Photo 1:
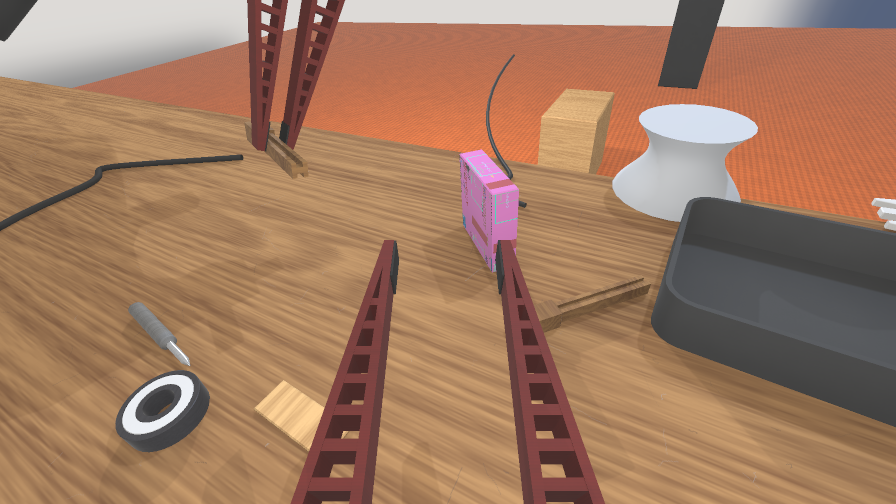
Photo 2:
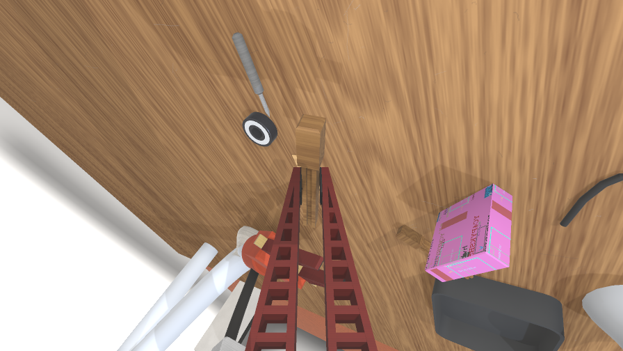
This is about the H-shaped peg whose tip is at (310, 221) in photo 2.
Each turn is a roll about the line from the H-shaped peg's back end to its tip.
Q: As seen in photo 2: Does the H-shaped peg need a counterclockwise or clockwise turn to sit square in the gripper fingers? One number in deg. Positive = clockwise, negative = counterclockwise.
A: -16
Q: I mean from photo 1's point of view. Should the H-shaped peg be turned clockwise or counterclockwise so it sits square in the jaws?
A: Clockwise
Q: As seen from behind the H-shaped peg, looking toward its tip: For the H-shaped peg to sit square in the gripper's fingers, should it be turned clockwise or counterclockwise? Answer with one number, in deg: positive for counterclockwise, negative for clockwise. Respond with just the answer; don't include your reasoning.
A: 16
